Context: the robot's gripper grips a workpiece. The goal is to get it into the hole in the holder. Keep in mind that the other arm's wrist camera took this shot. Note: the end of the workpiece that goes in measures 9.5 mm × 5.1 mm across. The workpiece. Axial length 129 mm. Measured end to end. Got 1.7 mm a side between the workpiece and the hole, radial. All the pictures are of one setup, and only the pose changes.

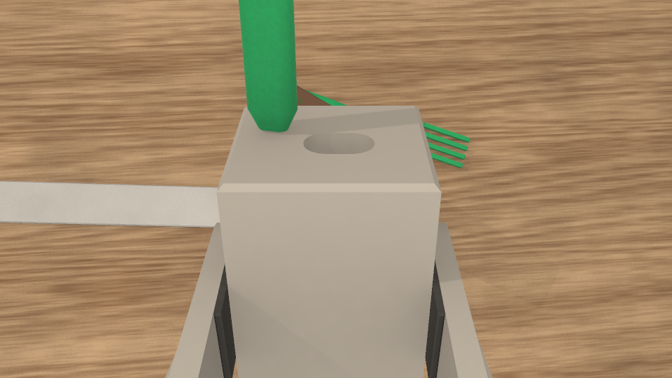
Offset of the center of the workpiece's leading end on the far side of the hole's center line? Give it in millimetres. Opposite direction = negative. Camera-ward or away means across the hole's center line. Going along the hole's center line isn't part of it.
6
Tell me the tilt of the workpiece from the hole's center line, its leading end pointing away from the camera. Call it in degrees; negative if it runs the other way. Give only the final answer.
0
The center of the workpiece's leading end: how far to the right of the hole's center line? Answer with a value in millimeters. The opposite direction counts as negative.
-12
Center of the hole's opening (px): x=339, y=143

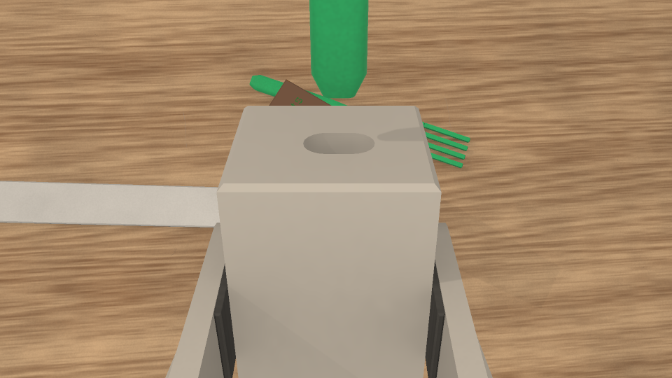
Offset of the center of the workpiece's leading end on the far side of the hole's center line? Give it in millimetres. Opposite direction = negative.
0
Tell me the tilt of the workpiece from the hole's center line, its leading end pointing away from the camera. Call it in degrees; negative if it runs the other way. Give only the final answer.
0
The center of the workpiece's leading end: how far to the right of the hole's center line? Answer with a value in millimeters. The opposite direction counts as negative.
0
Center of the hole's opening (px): x=339, y=143

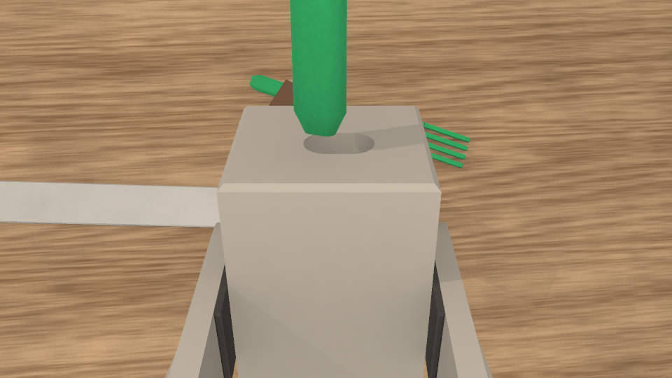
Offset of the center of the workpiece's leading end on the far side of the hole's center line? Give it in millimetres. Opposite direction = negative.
-2
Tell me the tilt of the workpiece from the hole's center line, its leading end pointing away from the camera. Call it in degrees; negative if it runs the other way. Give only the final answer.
-4
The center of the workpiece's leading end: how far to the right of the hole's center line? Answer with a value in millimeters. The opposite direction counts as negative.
-3
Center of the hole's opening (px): x=339, y=143

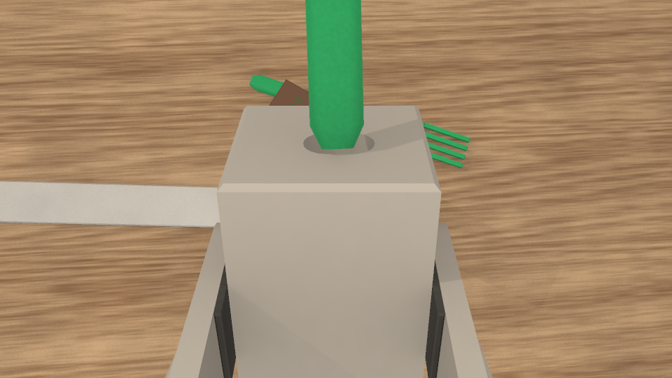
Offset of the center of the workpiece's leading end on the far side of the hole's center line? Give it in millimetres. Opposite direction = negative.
-4
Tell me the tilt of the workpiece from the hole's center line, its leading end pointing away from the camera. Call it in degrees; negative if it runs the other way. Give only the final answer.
-22
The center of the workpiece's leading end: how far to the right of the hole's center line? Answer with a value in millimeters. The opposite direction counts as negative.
0
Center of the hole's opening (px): x=339, y=143

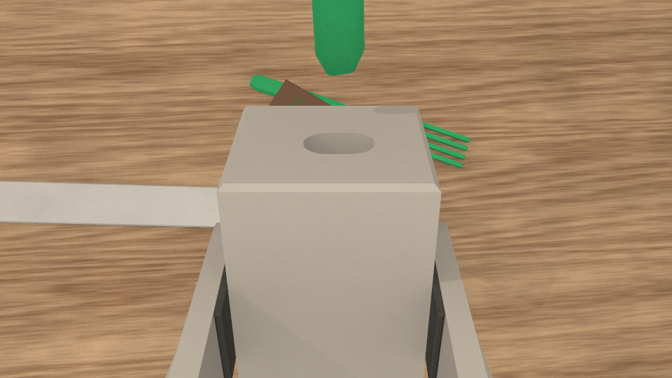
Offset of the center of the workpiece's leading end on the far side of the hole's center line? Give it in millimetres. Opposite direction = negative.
13
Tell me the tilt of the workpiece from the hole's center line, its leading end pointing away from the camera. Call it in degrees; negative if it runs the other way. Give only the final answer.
5
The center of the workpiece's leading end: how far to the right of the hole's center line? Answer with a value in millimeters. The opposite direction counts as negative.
0
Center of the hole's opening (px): x=339, y=143

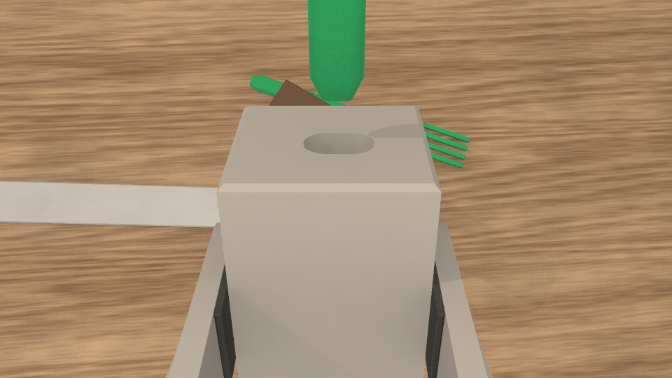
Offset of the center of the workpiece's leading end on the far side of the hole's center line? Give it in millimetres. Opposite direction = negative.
2
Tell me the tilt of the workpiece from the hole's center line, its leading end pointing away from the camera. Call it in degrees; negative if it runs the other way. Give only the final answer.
0
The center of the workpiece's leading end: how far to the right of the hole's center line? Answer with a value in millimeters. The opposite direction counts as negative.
0
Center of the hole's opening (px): x=339, y=143

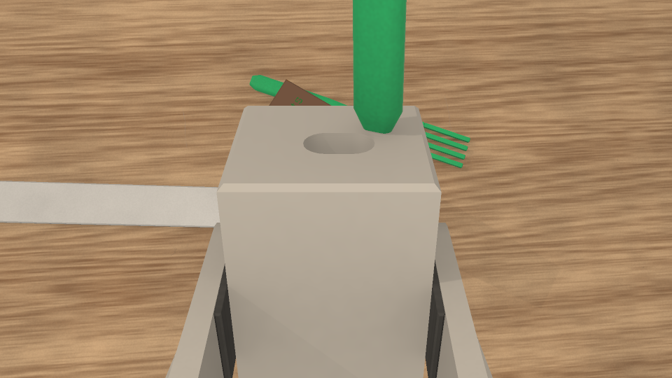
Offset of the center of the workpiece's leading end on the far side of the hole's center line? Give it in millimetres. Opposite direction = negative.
6
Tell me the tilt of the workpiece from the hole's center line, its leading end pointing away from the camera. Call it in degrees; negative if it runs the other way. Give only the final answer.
0
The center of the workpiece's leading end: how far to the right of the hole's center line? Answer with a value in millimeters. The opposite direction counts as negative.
7
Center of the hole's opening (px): x=339, y=143

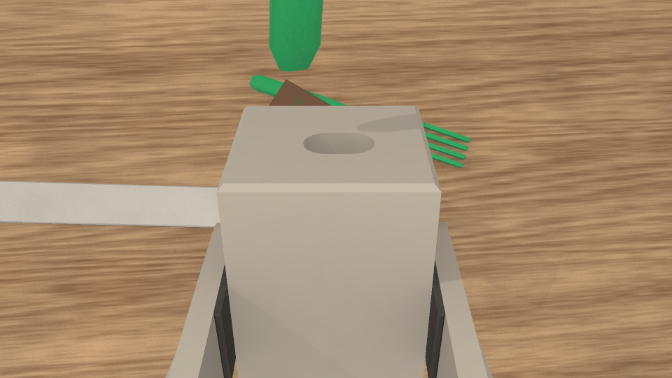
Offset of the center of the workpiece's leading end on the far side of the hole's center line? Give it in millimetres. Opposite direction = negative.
4
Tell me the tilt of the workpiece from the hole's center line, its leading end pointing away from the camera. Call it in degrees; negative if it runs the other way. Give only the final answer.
0
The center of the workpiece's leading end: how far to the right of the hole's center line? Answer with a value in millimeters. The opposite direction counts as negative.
-8
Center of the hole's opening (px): x=339, y=143
